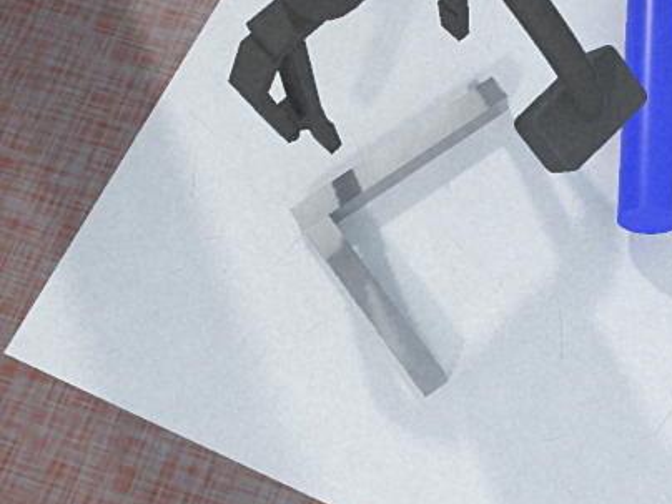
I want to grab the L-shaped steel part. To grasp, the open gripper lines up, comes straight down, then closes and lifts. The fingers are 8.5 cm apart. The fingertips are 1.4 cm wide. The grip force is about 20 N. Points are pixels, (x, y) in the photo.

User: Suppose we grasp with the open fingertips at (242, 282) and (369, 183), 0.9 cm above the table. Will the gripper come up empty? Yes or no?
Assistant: Yes
